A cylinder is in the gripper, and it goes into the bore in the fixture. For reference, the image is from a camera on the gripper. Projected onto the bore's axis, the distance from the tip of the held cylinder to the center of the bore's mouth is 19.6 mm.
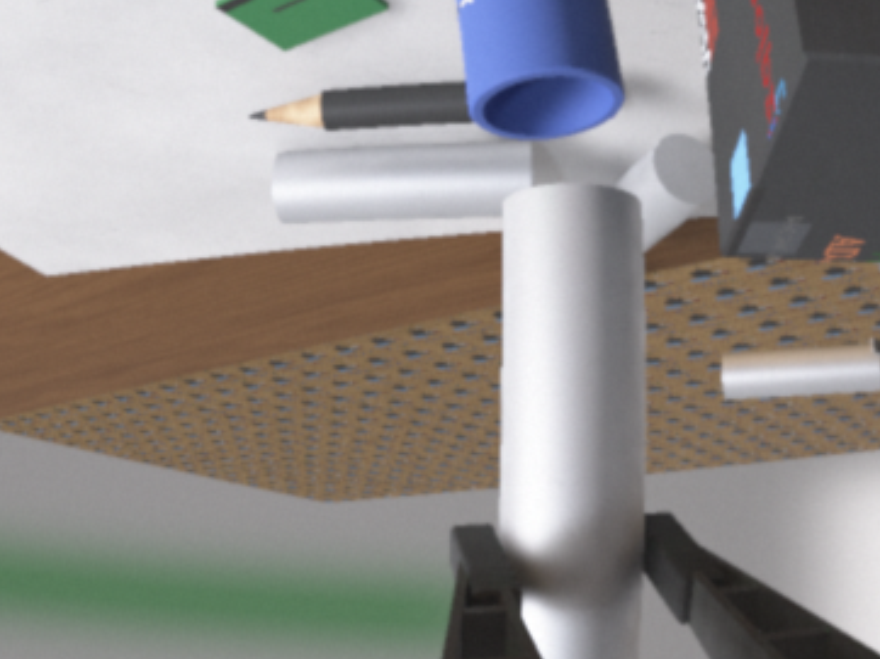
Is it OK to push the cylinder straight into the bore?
No. Tilt the cylinder's tail end 6° right and 4° towards the camera, pivoting on its leading end. Shift the cylinder 2 mm left and 5 mm away from the camera. Then slide it straight in.
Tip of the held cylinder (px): (572, 205)
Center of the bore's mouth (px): (548, 107)
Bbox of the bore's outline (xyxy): [482, 75, 613, 135]
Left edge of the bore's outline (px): (482, 115)
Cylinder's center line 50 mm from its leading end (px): (571, 539)
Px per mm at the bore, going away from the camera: 2.7
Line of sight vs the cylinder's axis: 73°
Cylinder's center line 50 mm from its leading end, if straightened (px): (606, 537)
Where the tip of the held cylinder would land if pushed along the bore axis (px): (556, 91)
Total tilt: 7°
